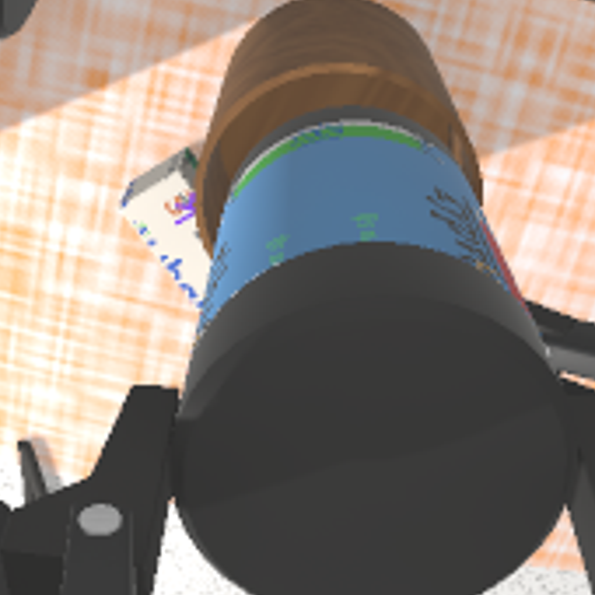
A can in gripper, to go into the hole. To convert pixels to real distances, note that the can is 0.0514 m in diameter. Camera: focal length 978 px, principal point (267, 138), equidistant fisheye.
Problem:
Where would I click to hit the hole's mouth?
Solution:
(338, 204)
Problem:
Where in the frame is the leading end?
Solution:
(349, 224)
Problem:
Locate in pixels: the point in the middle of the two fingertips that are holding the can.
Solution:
(370, 422)
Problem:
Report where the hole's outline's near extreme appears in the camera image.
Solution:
(328, 72)
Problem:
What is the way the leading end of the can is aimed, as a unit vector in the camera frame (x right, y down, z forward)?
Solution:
[0.04, -0.28, 0.96]
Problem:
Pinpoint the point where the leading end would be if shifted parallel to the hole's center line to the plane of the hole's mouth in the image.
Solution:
(348, 213)
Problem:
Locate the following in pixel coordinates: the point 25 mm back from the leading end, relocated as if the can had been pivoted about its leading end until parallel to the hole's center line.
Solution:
(353, 281)
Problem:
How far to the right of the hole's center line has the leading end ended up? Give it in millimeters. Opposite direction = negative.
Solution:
+2
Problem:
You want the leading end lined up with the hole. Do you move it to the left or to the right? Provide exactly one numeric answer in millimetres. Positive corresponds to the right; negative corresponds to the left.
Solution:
-2
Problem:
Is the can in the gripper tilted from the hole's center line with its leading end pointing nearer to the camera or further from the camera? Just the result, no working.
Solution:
Further
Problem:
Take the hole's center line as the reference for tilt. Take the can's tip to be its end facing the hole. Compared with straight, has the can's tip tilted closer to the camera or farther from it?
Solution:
Farther from the camera.
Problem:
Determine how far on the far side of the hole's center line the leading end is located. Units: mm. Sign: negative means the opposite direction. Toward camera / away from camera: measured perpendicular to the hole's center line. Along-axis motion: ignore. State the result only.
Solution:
+2
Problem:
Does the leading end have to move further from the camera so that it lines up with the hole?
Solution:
No
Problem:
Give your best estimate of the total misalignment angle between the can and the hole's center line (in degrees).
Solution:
3
